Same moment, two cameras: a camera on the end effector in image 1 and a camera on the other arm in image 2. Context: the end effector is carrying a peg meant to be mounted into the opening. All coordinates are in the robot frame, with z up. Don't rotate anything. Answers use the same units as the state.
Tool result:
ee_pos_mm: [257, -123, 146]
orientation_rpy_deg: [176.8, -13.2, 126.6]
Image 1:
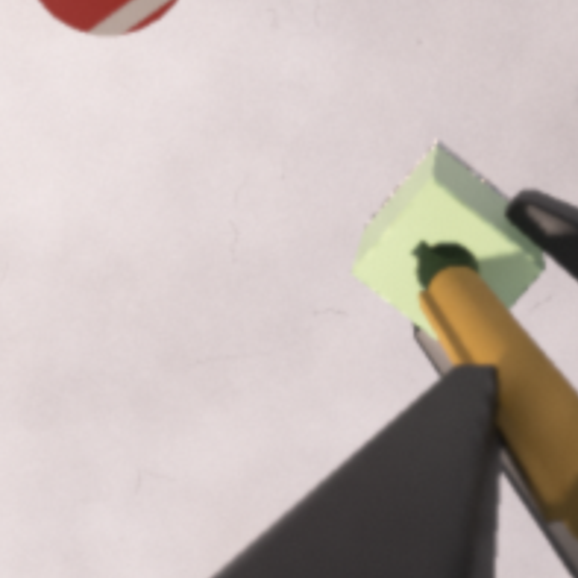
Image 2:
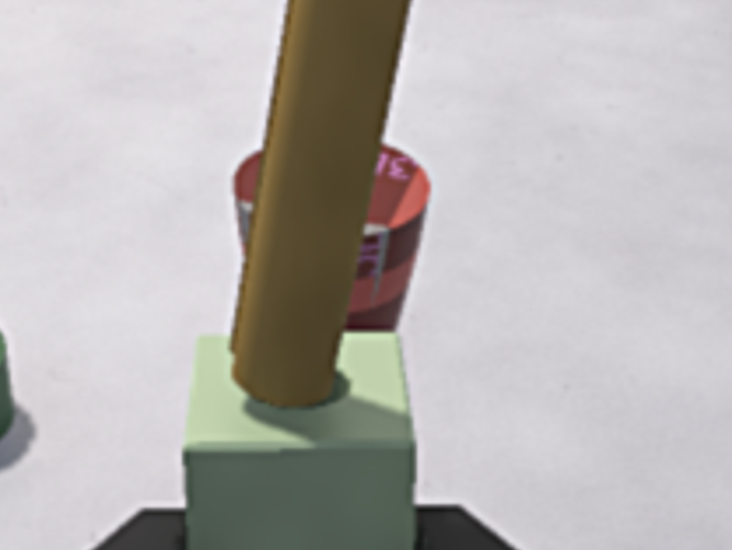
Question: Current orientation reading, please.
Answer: [176.8, -13.2, 126.6]
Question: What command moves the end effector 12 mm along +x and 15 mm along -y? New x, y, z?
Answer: [269, -138, 146]
